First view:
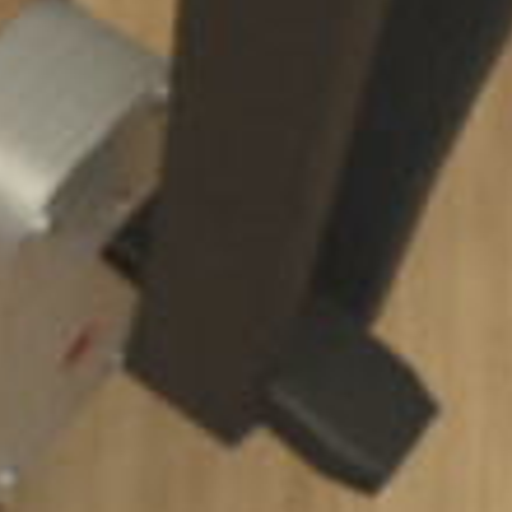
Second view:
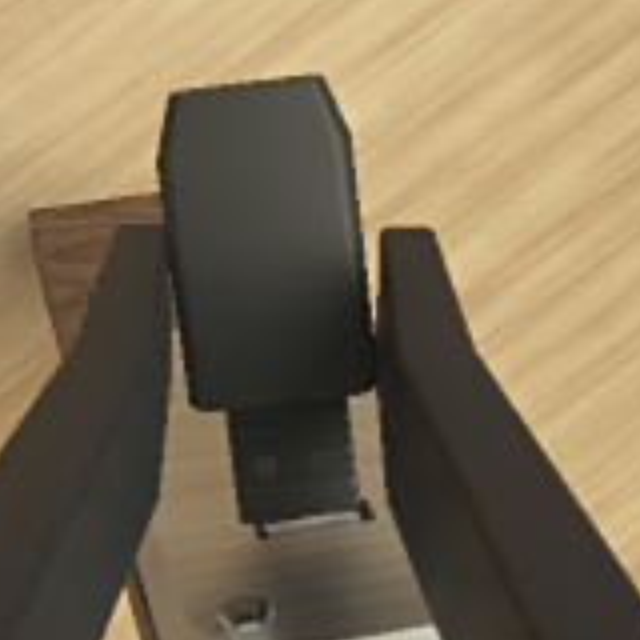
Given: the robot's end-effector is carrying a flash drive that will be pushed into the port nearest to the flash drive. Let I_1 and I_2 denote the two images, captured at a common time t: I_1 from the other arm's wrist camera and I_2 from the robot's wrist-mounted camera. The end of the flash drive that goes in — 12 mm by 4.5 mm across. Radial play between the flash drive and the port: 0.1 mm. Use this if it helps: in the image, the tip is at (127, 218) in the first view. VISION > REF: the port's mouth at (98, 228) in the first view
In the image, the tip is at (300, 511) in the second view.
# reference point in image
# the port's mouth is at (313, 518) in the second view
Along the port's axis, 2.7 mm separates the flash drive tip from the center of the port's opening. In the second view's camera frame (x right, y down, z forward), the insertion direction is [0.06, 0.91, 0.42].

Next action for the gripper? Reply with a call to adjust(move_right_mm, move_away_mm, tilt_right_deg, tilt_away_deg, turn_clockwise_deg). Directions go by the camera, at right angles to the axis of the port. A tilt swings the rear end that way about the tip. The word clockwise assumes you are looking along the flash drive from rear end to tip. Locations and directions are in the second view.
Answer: adjust(1.2, 2.9, 3, -13, -13)

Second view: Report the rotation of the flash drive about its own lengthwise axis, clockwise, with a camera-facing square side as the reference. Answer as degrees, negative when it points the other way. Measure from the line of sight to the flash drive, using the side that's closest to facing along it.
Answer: 3

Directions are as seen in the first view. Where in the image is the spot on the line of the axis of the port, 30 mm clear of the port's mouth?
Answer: (306, 366)

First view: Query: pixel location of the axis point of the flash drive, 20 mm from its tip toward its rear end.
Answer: (257, 328)

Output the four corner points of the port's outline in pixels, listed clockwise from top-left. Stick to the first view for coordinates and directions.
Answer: (130, 184), (126, 207), (66, 272), (69, 250)

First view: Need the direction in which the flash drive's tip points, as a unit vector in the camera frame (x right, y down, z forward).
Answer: [-0.76, -0.64, 0.10]

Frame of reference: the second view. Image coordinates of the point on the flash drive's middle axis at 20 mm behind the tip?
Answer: (275, 315)

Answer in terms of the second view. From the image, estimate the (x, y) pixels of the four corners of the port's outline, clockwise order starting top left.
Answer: (249, 517), (365, 496), (377, 519), (259, 540)

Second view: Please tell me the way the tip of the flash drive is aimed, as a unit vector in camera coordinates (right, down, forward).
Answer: [0.12, 0.97, 0.20]

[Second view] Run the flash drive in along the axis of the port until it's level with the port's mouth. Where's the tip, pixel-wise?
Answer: (302, 534)

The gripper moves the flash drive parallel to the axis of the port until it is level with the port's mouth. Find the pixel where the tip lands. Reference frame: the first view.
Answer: (109, 206)
